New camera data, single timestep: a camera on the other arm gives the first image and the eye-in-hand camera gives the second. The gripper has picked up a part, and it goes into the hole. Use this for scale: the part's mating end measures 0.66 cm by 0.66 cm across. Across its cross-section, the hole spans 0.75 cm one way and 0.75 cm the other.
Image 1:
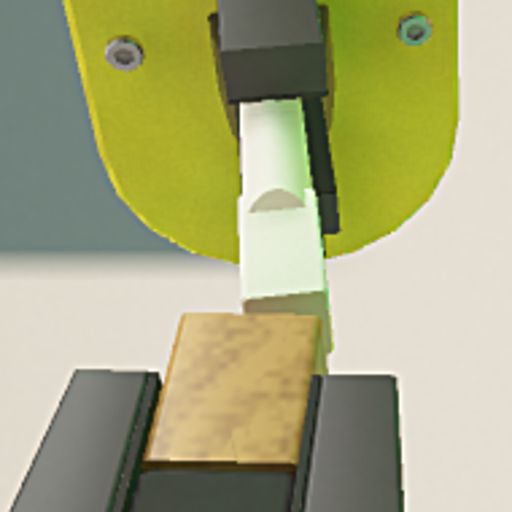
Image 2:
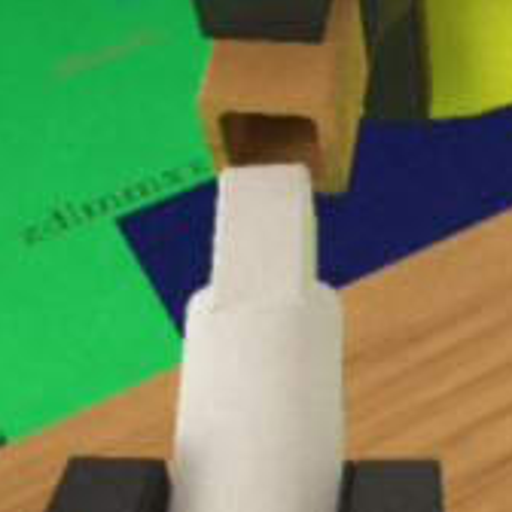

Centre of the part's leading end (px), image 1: (288, 327)
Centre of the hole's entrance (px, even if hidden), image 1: (258, 360)
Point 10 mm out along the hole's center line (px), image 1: (276, 267)
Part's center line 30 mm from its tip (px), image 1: (273, 143)
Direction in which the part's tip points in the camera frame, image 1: [0.19, 0.55, -0.81]
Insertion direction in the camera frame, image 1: [0.00, 0.70, -0.71]
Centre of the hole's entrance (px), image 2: (273, 148)
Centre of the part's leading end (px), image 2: (269, 197)
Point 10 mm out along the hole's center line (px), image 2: (249, 250)
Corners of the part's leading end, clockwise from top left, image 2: (219, 166), (307, 161), (316, 227), (232, 233)
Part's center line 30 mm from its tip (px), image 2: (256, 503)
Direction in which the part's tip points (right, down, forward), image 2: [-0.12, -0.69, 0.71]
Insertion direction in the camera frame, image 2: [0.06, -0.82, 0.57]
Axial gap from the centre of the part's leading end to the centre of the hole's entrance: 3.5 mm
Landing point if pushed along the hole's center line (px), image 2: (277, 163)
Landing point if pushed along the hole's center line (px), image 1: (282, 361)

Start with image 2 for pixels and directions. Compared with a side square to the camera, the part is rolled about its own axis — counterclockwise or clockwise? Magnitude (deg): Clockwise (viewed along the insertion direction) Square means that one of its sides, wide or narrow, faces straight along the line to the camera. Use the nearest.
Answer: Counterclockwise, 9°

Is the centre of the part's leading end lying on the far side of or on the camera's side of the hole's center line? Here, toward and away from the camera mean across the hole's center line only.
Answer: Far side

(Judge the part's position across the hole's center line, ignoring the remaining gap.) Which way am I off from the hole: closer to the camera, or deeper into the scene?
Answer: Deeper into the scene.

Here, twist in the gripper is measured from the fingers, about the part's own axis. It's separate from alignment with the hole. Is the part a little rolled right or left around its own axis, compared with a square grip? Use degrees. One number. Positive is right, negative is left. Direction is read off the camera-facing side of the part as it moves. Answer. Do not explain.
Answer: 0

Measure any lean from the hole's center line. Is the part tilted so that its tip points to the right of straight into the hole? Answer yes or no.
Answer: no

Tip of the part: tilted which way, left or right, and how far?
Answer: 7° to the left

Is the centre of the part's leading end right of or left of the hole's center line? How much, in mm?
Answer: Right, 0.6 mm

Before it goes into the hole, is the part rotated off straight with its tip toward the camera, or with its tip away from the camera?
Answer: It's rotated with its tip away from the camera.

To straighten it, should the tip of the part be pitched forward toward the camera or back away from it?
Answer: The tip should be pitched forward toward the camera.
